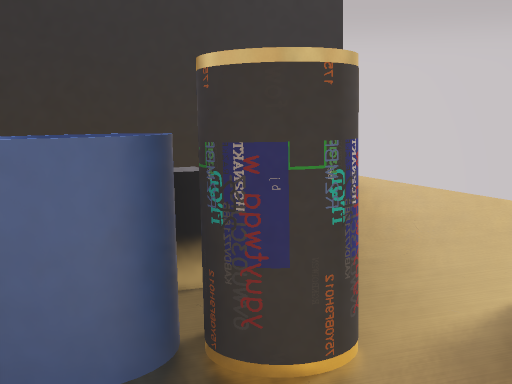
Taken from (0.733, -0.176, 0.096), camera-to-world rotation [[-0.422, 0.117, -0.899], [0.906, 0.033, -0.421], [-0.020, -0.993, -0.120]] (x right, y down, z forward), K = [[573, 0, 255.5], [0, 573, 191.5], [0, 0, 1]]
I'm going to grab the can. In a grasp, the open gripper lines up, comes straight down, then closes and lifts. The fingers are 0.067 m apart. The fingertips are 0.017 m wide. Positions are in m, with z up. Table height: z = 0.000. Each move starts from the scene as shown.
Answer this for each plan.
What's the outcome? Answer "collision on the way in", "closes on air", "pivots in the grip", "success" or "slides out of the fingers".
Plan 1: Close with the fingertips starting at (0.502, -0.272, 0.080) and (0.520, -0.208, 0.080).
collision on the way in
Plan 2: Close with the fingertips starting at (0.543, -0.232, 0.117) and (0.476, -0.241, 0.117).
slides out of the fingers
